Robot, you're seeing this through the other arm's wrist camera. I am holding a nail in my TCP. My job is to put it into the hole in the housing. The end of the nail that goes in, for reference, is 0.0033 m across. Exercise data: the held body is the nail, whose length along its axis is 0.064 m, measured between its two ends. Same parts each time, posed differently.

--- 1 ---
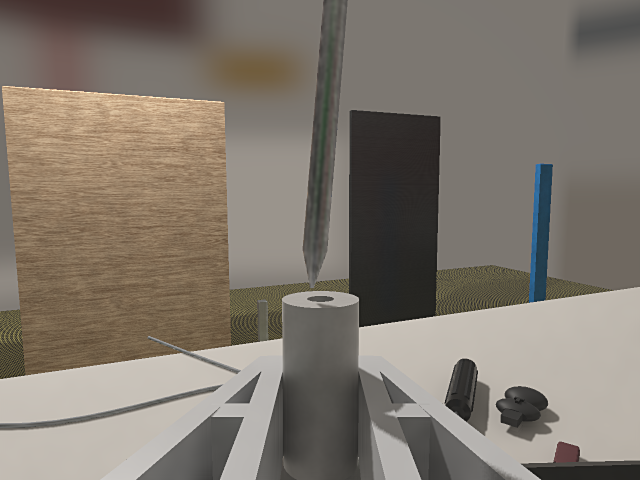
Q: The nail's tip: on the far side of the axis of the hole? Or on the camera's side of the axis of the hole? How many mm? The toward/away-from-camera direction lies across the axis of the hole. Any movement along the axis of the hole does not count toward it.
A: 1.3 mm to the camera's side

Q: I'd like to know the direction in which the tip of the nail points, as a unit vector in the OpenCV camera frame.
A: [-0.08, 1.00, -0.04]

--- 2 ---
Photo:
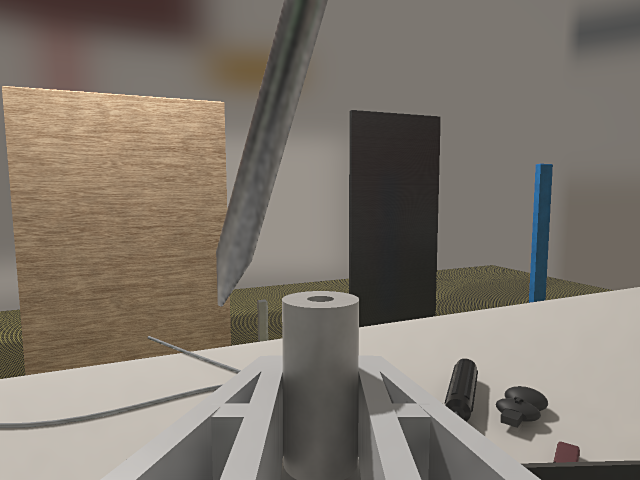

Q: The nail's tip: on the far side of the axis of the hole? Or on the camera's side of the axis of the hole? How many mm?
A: 18.0 mm to the camera's side

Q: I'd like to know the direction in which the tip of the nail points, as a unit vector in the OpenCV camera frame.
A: [-0.30, 0.93, 0.21]

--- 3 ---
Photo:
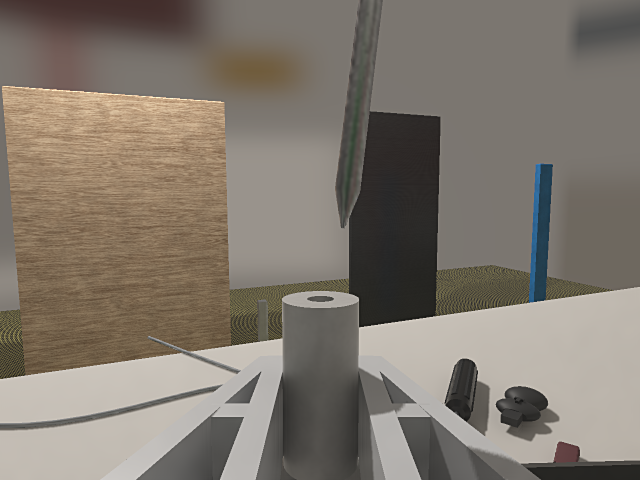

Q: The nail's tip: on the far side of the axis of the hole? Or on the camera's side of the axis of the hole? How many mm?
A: 1.8 mm to the camera's side

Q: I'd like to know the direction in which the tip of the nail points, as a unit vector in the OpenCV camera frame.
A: [-0.13, 0.99, -0.11]

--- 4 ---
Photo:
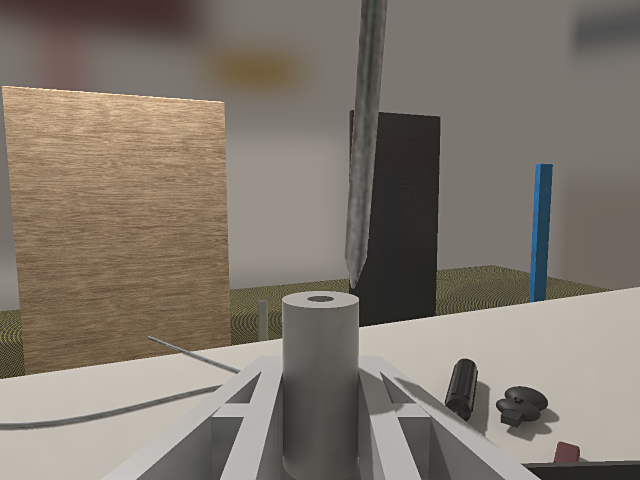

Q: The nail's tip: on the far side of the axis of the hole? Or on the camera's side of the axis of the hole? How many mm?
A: 6.8 mm to the far side

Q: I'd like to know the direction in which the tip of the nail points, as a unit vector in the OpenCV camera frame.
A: [-0.05, 0.97, 0.25]

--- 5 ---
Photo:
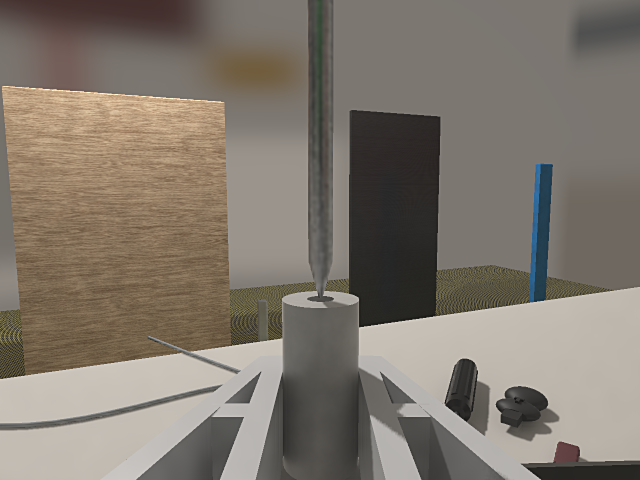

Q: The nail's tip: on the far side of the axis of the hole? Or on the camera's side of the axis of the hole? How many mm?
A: 0.0 mm

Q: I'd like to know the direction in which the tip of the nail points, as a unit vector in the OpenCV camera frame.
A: [0.00, 1.00, 0.08]

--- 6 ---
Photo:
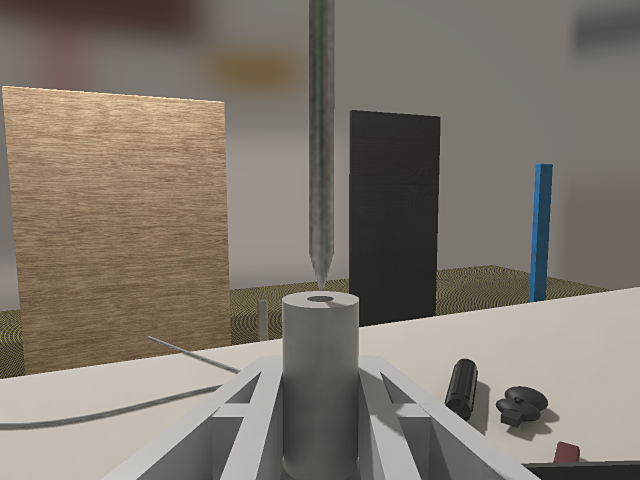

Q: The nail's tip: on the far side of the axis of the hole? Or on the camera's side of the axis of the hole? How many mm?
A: 0.1 mm to the camera's side

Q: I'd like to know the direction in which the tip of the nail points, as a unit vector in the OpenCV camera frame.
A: [0.00, 1.00, 0.08]
